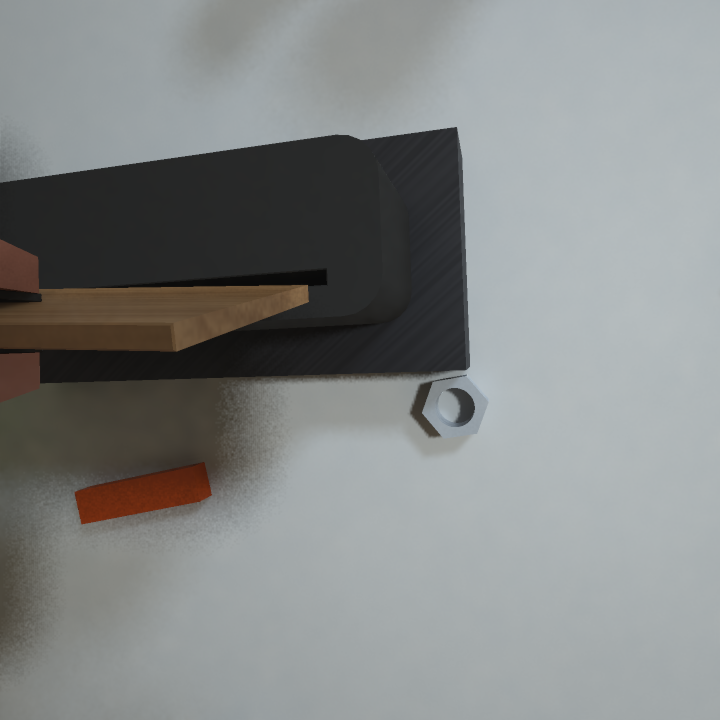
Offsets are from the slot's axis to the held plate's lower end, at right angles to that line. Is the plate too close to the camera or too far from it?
Too close

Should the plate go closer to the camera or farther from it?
Farther

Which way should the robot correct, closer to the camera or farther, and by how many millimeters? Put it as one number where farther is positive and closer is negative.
+4.3 mm

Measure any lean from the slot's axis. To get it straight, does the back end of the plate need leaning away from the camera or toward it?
Away from the camera

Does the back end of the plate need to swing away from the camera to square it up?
Yes

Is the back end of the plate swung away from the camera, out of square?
No

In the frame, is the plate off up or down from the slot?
down

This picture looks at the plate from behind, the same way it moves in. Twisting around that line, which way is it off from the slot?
Clockwise.

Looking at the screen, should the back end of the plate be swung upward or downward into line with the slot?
upward
